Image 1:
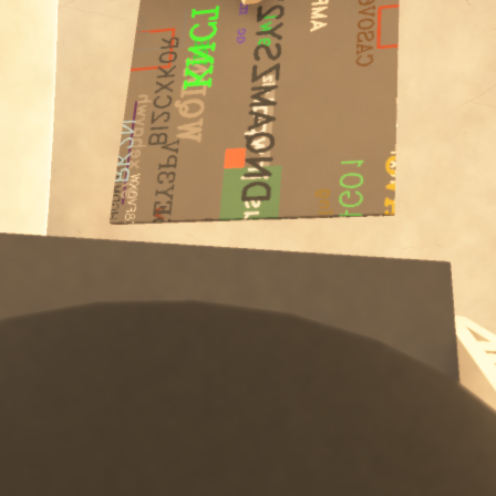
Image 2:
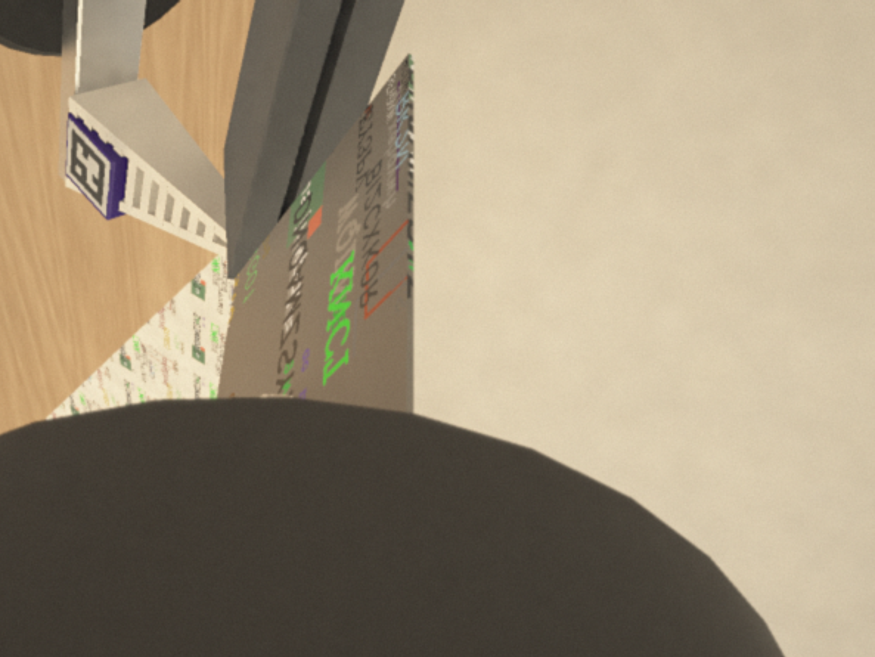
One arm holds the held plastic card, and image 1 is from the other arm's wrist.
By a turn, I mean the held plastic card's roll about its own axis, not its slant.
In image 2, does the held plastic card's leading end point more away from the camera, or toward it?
Away
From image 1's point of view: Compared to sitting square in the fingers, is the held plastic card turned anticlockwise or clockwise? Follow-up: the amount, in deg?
Anticlockwise, 30°
